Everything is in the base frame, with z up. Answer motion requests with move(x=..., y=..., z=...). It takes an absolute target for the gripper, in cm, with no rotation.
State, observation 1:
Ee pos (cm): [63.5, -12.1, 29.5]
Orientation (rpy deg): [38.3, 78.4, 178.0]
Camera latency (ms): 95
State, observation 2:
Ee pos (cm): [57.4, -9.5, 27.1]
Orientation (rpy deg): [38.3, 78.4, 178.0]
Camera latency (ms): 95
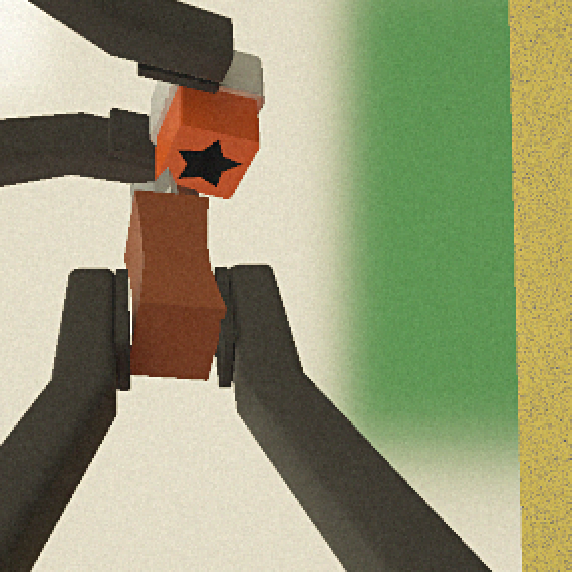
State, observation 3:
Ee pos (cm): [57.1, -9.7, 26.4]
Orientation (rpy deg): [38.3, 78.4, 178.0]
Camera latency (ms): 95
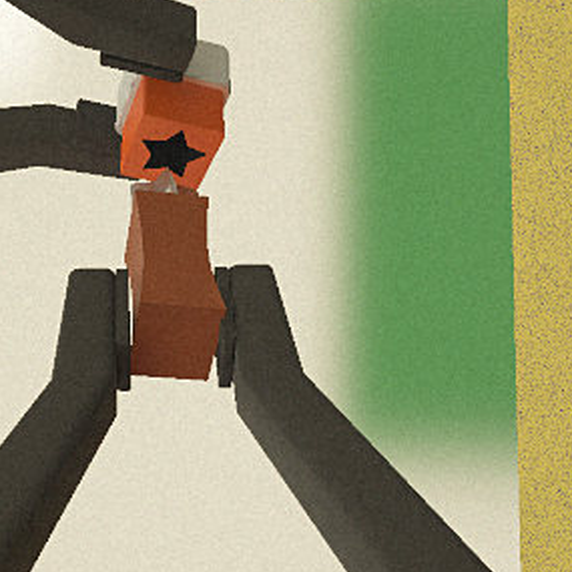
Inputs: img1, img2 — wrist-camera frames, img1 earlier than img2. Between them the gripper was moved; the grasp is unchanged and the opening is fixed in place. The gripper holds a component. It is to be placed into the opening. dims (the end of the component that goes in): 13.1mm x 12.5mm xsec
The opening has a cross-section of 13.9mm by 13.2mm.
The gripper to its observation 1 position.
move(x=63.5, y=-12.1, z=29.5)
